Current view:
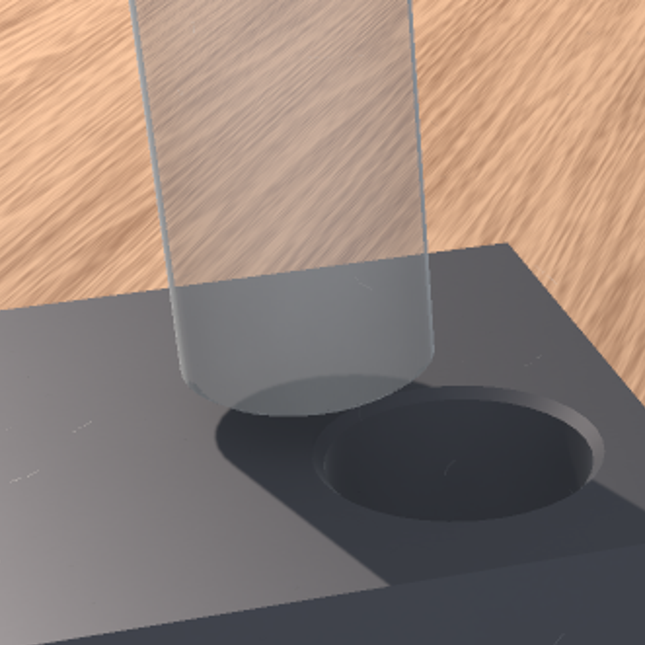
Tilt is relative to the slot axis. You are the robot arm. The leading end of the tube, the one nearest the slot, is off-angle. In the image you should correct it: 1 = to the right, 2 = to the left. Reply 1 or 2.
2
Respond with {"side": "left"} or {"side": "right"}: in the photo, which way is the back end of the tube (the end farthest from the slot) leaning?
{"side": "left"}
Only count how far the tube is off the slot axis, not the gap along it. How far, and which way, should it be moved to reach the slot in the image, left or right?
15.9 mm right
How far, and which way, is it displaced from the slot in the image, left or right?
15.9 mm left
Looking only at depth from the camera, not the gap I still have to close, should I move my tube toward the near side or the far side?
Toward the near side.
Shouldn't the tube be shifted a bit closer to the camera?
Yes
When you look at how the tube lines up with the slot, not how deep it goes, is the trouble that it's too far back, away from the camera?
Yes
